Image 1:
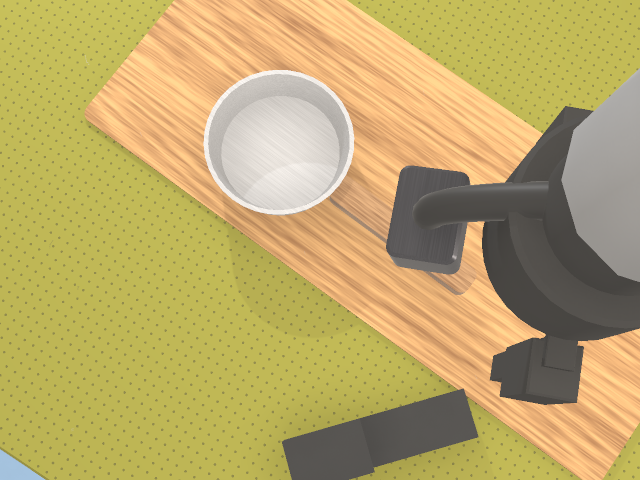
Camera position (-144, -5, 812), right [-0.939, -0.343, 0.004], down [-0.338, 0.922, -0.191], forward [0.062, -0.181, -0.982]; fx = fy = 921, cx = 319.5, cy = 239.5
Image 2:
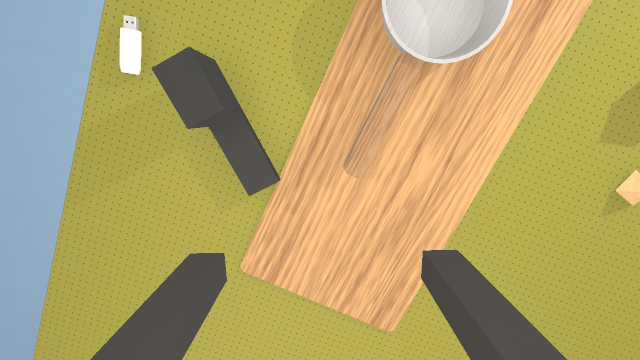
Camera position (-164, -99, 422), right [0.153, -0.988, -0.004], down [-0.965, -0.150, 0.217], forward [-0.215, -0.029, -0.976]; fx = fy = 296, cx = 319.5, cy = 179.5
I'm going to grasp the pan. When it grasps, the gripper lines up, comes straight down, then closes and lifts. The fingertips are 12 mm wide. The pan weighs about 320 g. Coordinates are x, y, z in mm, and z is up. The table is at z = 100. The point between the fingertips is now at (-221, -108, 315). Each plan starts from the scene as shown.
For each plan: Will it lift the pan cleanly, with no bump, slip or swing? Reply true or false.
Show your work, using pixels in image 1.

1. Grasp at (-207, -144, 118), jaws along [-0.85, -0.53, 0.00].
Open fingertips: (406, 284) and (504, 264)
Their height above the table: 18 mm
Way in: clear.
The fingers overlap it by 12 mm from their tips.
Width at the pads: 33 mm
Once gripped, the pads press on it about 20° from head-on.
Weight: about 320 g
Center of mass: (293, 158), 154 mm horizontally from the middle of where it's gripped
That's more twist than the pads can resist.
Answer: false

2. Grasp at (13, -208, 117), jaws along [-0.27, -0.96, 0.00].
Open fingertips: (188, 142) and (246, 67)
Their height above the table: 17 mm
Way in: clear.
The fingers overlap it by 17 mm from their tips.
They only catch its edge, so the first finger pushes it aside.
Answer: false
